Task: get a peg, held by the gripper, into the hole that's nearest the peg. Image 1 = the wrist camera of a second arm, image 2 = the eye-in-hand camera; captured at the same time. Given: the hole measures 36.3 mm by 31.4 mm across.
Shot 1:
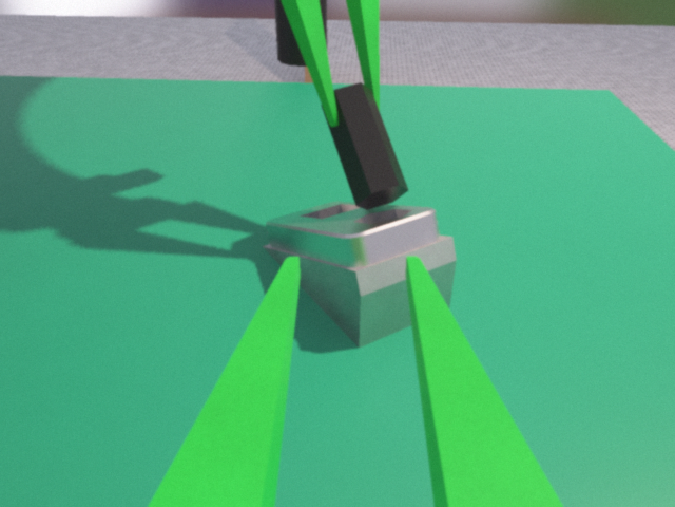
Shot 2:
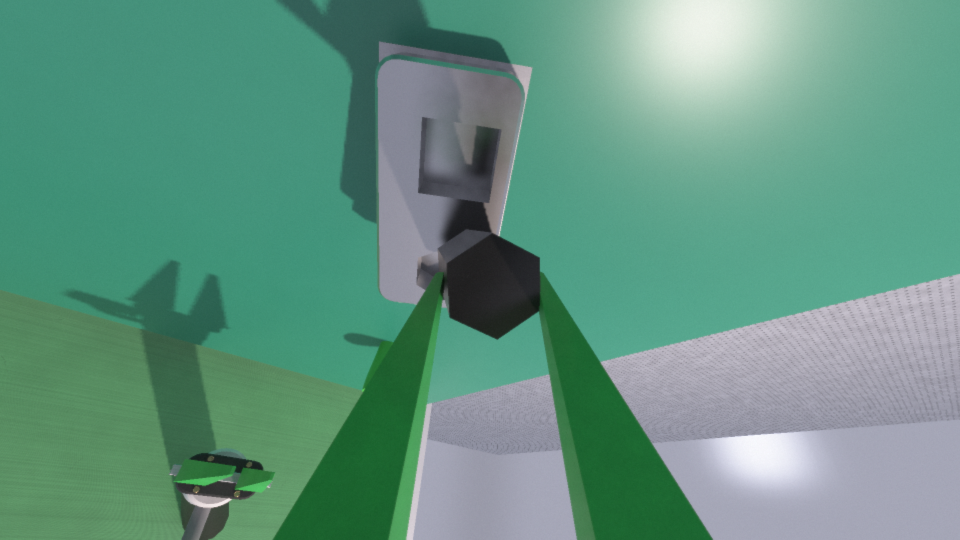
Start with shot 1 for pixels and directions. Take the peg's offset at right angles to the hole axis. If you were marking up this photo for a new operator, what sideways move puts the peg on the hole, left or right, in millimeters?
Left, 1.7 mm
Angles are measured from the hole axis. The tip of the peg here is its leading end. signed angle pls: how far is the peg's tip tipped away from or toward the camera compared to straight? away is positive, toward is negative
-26°
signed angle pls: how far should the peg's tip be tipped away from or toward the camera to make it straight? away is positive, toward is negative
+26°
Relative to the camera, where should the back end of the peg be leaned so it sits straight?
Toward the camera
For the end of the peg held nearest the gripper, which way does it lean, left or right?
left
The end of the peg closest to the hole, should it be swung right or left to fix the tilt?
It should be swung left.
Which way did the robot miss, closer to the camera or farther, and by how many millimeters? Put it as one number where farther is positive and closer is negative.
+18.4 mm
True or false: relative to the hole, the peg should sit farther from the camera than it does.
False
